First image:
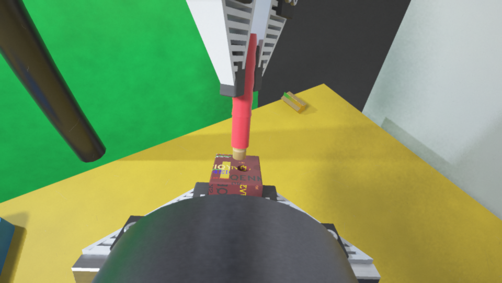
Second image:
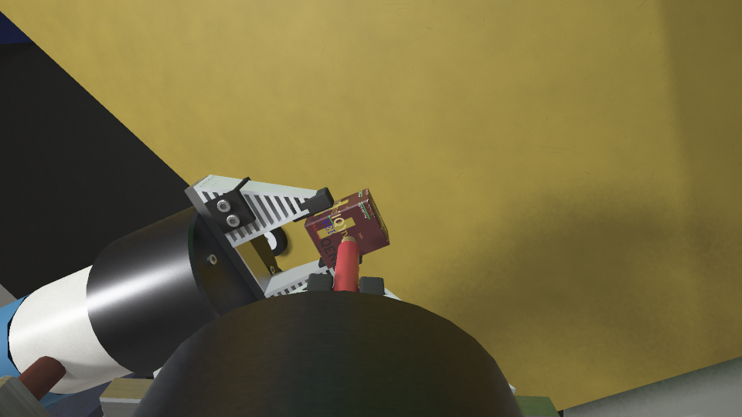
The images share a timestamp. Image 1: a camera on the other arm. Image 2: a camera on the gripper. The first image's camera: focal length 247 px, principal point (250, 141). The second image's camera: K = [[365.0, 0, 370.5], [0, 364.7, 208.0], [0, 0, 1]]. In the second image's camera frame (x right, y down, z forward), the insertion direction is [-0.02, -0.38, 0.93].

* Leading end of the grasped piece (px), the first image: (239, 157)
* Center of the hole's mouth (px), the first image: (243, 168)
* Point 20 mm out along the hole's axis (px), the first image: (246, 132)
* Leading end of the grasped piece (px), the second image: (349, 242)
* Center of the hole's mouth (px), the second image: (349, 242)
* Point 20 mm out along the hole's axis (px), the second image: (347, 265)
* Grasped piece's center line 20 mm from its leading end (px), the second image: (347, 265)
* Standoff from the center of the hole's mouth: 0.005 m
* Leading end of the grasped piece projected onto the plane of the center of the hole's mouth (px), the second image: (349, 237)
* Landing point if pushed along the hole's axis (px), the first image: (238, 166)
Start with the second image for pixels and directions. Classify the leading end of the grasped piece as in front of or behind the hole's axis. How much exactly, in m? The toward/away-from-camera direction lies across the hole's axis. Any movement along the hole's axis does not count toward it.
0.003 m in front
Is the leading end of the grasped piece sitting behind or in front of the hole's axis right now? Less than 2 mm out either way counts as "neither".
In front
